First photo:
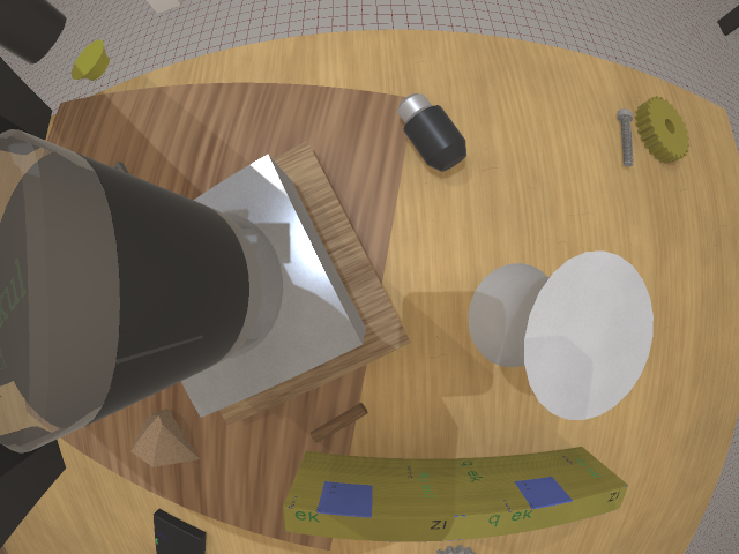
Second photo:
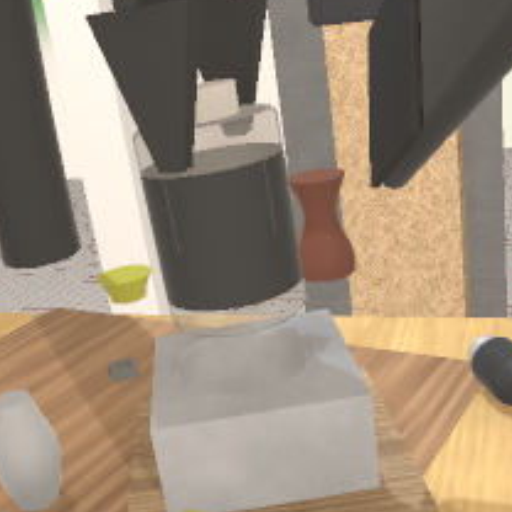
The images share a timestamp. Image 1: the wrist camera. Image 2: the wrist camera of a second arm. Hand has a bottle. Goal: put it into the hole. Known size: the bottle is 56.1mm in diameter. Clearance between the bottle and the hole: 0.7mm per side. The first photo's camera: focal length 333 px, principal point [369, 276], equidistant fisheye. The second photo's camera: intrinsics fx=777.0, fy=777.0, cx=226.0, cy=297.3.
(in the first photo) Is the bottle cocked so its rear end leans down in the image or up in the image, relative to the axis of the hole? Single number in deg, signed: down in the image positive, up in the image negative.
-1

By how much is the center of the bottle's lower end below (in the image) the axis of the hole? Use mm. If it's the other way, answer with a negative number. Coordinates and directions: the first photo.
-0.1

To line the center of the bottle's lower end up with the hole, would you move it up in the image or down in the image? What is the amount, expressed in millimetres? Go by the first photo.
down, 0.1 mm

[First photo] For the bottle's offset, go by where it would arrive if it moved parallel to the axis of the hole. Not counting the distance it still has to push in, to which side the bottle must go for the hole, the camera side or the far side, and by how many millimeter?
To the far side, 2.8 mm.

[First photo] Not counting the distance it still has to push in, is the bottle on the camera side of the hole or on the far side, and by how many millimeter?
On the camera side, 2.8 mm.

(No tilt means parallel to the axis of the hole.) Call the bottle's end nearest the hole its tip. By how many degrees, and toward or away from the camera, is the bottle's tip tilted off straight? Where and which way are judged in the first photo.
2 degrees, toward the camera.

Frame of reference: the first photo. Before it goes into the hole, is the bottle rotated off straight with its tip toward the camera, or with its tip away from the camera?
It's rotated with its tip toward the camera.
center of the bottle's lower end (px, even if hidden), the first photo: [192, 286]
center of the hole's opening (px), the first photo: [213, 285]
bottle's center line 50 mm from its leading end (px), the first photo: [82, 289]
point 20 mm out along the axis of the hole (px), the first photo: [188, 287]
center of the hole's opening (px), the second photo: [241, 358]
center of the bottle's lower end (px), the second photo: [239, 311]
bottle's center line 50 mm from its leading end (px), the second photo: [217, 193]
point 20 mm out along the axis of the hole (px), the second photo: [234, 315]
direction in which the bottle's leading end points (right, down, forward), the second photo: [0.18, 0.93, 0.33]
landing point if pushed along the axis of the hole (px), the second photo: [247, 358]
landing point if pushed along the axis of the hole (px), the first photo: [219, 285]

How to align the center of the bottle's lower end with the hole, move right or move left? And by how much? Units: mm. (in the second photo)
left, 2.6 mm
